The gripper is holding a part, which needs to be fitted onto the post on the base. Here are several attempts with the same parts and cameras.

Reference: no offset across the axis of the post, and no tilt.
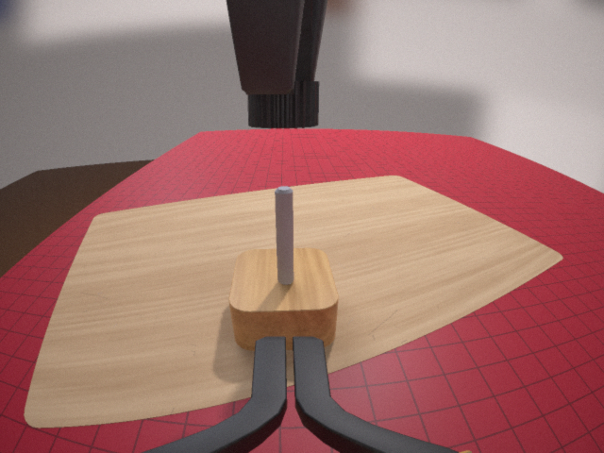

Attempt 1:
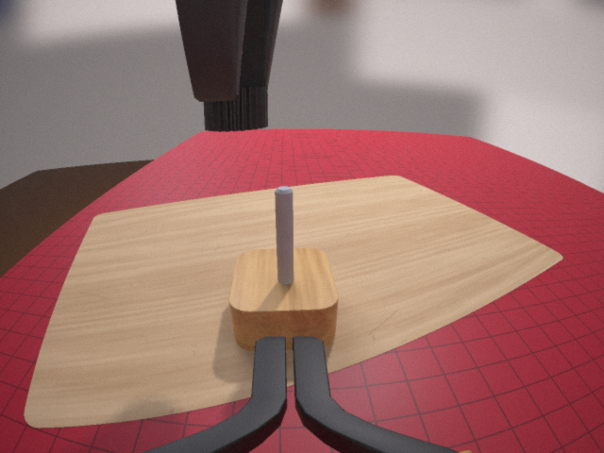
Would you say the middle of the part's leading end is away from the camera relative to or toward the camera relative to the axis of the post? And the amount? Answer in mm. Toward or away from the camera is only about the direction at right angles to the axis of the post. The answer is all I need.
away, 12.8 mm
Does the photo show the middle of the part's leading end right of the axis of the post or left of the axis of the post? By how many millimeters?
left, 18.4 mm
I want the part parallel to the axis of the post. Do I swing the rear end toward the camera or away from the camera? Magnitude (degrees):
0.0°
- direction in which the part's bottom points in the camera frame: [-0.01, 0.92, 0.40]

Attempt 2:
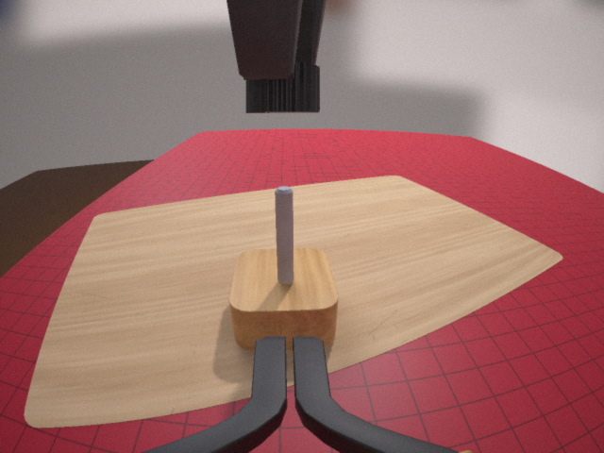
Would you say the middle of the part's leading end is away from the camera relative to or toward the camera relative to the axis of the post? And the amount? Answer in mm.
toward, 5.2 mm
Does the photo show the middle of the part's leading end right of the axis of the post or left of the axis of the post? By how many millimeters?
left, 0.2 mm
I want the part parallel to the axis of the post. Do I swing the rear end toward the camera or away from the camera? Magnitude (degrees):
toward, 5.5°
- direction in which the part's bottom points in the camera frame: [-0.01, 0.95, 0.31]

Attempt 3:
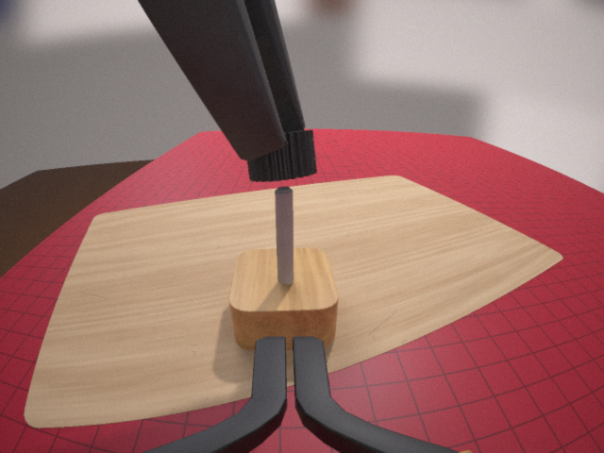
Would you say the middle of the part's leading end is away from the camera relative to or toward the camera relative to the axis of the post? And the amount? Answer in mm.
toward, 1.3 mm
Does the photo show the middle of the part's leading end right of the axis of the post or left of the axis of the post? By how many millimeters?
left, 0.2 mm
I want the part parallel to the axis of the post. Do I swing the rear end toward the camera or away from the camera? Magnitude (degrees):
toward, 7.7°
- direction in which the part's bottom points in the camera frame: [0.10, 0.96, 0.28]

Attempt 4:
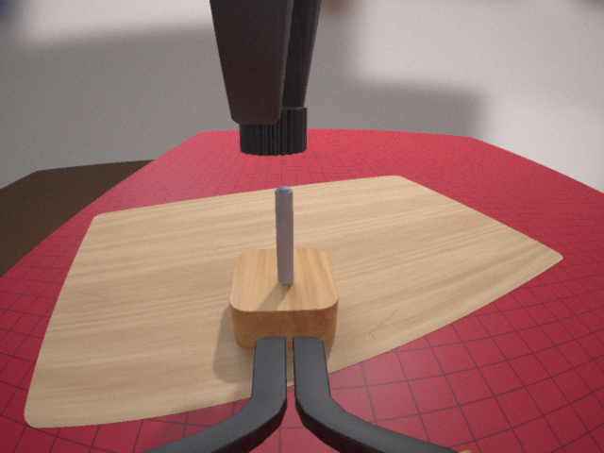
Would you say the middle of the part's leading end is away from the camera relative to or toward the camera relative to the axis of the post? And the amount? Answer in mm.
away, 4.1 mm
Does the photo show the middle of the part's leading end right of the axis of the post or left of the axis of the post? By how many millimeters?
left, 3.9 mm
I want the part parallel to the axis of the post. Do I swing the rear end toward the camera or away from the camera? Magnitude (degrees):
0.0°
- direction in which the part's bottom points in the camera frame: [-0.01, 0.92, 0.40]

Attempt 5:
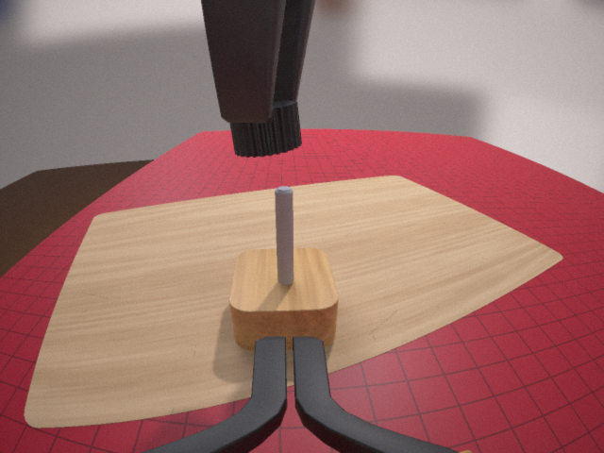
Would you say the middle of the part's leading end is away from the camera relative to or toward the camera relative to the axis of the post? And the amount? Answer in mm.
away, 2.0 mm
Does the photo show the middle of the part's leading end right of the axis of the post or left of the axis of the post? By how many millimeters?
left, 5.8 mm
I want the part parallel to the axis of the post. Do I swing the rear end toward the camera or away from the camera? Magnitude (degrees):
away, 3.2°
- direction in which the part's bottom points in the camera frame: [0.10, 0.88, 0.46]

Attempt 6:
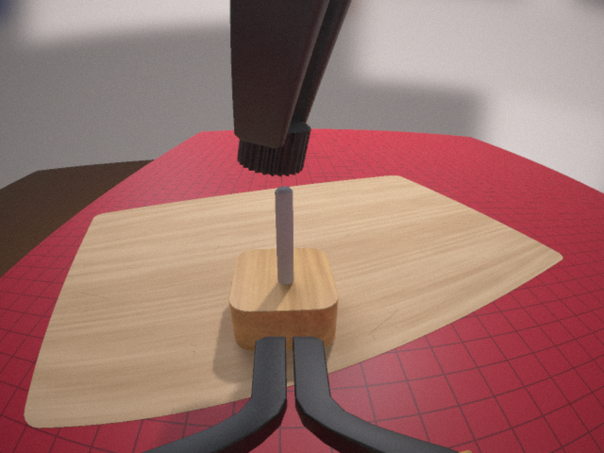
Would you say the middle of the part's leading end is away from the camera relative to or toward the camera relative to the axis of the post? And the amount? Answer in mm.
away, 2.1 mm
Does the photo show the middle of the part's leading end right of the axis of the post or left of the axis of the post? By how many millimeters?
left, 5.2 mm
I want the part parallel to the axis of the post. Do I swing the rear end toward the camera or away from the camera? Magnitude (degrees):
away, 8.4°
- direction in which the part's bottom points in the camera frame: [-0.19, 0.84, 0.50]

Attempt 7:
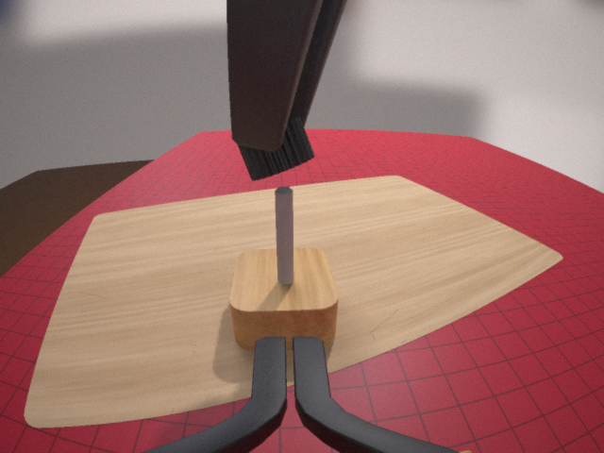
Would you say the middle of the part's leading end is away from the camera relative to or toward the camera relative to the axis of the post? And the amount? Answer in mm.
away, 0.1 mm
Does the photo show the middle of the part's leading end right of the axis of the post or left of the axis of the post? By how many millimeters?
left, 0.3 mm
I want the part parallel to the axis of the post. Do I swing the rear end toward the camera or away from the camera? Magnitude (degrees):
toward, 7.7°
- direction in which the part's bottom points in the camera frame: [0.34, 0.90, 0.28]
